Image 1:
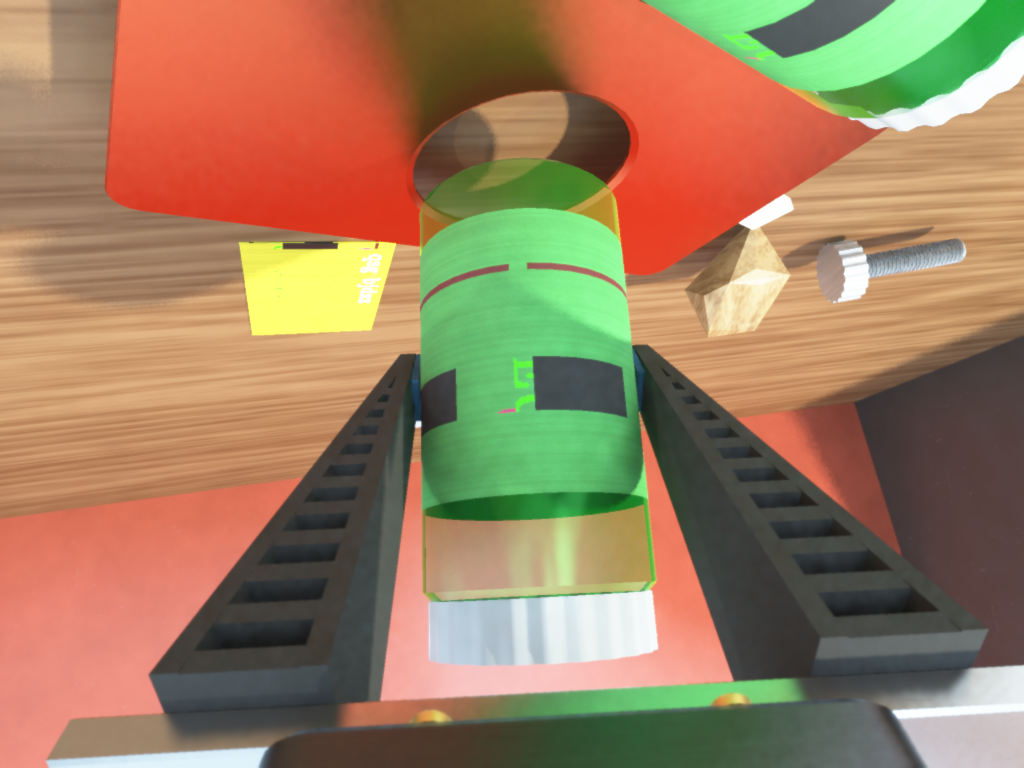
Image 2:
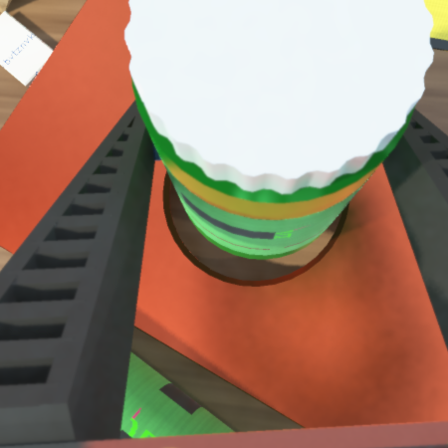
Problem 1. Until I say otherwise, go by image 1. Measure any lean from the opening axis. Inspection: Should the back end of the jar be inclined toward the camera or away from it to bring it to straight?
The back end should be inclined 3° away from the camera.
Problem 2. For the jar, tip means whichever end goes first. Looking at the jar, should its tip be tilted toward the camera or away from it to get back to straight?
toward
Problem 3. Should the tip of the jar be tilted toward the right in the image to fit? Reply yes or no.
no
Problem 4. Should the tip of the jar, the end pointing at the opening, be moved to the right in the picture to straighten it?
No
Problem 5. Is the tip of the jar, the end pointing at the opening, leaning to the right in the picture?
Yes
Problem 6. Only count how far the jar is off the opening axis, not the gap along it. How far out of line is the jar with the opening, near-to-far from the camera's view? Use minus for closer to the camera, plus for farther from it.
+1.0 mm
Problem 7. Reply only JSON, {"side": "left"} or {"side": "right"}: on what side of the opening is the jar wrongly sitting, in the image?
{"side": "left"}
